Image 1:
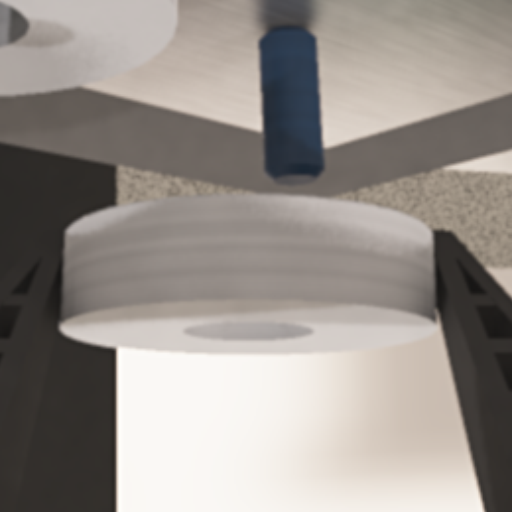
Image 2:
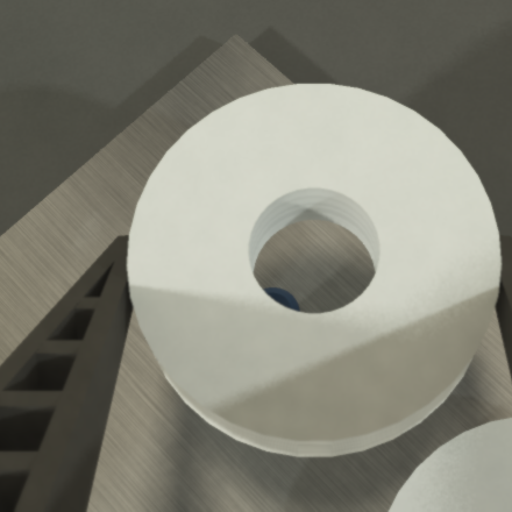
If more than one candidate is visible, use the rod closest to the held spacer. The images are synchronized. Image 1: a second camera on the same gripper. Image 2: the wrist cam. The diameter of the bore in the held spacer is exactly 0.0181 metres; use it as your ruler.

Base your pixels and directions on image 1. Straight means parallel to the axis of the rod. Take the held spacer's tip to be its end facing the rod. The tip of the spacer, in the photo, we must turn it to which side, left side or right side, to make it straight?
left

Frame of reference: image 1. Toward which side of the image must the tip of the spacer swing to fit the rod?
Left

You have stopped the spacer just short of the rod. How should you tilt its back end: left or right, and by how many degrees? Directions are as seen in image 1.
Right, 2°

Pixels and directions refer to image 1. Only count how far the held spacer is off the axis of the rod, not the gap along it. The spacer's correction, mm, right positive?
6.9 mm

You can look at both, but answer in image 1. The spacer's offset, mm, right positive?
-6.9 mm

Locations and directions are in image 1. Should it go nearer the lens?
Yes
